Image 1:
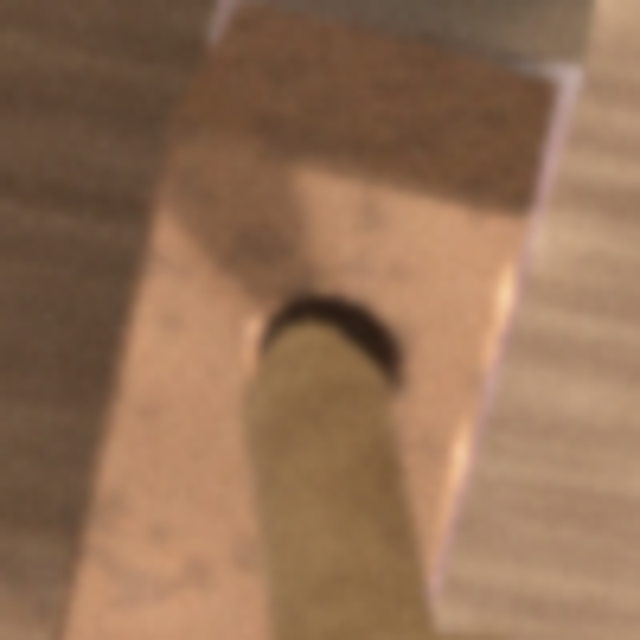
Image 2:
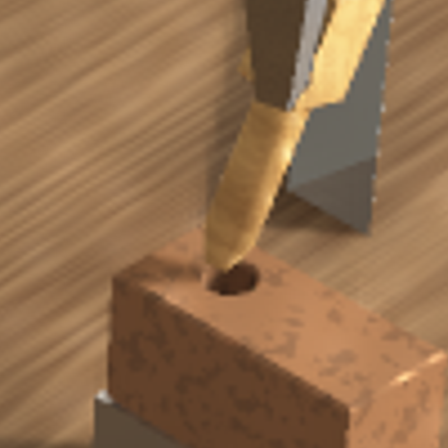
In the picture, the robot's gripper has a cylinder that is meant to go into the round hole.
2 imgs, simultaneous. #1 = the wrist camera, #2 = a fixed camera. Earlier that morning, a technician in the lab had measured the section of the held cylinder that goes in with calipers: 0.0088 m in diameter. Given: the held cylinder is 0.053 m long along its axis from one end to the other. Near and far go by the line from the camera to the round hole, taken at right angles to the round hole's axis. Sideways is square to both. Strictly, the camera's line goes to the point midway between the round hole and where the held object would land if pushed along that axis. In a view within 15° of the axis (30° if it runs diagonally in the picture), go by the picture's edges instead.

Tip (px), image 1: [307, 353]
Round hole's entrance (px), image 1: [325, 360]
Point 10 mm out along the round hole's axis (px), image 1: [300, 432]
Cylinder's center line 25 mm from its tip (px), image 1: [351, 617]
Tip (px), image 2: [217, 261]
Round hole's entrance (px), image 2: [228, 276]
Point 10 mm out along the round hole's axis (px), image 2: [232, 225]
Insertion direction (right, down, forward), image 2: [0.04, 0.80, 0.60]
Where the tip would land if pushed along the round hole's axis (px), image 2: [216, 275]
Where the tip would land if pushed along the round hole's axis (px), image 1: [313, 336]

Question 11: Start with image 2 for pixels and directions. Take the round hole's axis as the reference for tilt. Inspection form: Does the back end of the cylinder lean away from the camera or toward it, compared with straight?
The back end leans 7° away from the camera.
